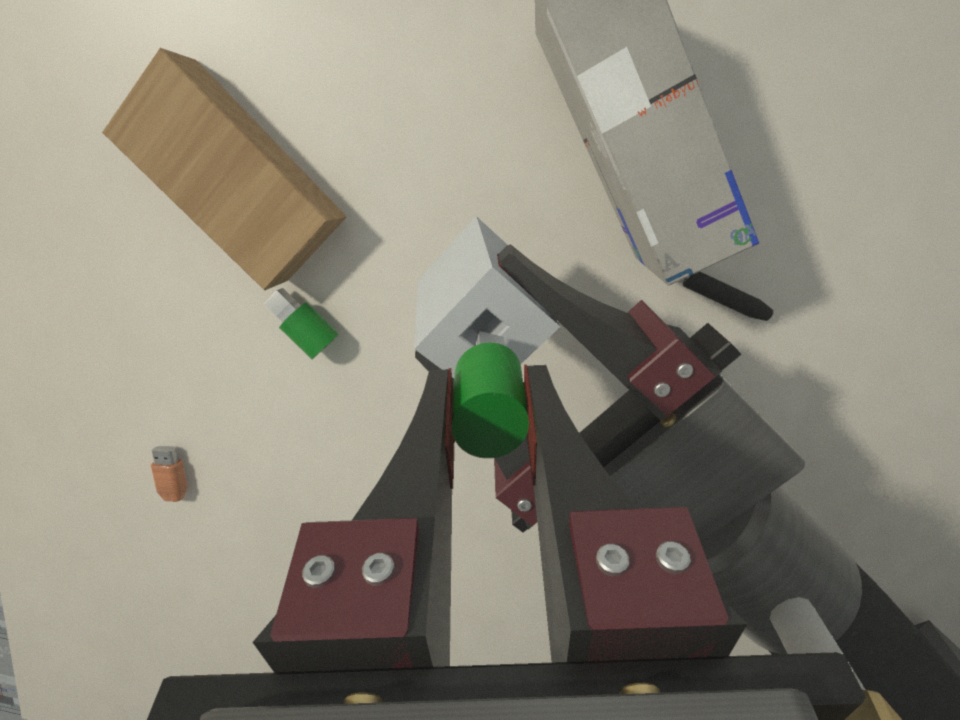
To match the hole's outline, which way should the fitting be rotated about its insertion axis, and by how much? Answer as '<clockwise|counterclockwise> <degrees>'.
clockwise 28.4
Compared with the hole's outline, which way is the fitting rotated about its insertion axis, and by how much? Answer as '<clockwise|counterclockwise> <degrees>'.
counterclockwise 28.4
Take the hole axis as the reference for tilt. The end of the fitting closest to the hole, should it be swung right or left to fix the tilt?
It should be swung left.
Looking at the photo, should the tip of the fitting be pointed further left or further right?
It should be pointed further left.
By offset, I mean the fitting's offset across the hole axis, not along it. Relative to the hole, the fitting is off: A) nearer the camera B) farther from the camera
B
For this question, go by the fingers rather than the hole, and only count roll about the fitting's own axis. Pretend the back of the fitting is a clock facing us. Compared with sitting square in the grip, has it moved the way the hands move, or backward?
It has moved the way the hands move, 17.4°.
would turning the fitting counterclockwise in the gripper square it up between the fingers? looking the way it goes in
yes
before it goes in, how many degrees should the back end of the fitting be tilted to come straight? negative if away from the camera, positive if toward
+2.2°
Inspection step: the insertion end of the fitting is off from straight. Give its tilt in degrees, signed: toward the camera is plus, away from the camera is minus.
2.2°
